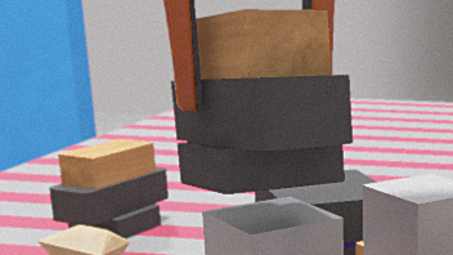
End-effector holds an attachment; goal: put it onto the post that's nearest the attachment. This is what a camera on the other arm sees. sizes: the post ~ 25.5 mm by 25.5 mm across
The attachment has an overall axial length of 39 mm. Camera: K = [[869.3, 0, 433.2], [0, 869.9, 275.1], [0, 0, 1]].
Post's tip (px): (271, 214)
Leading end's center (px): (261, 182)
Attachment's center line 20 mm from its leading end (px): (255, 99)
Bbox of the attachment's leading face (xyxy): [178, 171, 348, 195]
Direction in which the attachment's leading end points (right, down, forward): [0.03, 0.97, 0.23]
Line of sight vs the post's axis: 75°
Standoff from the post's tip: 8.3 mm
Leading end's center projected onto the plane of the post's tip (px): (263, 215)
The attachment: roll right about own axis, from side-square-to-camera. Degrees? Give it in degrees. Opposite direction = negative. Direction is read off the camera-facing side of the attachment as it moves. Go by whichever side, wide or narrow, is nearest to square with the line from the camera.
23
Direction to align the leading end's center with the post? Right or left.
Right
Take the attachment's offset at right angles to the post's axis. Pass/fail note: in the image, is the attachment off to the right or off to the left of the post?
Off to the left
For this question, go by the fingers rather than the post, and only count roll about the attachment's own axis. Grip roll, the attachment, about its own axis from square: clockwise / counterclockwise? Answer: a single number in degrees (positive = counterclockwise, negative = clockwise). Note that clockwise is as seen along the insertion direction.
16
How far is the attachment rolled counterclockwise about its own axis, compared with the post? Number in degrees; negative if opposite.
-4
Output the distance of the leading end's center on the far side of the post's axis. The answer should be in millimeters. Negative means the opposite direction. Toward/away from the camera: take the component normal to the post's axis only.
-0.5
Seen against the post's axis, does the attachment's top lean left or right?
Left
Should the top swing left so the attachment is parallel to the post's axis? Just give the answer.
No
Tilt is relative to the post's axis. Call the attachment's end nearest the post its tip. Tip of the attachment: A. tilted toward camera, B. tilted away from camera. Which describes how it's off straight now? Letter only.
A
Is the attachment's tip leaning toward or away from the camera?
It's leaning toward the camera.
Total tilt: 7°
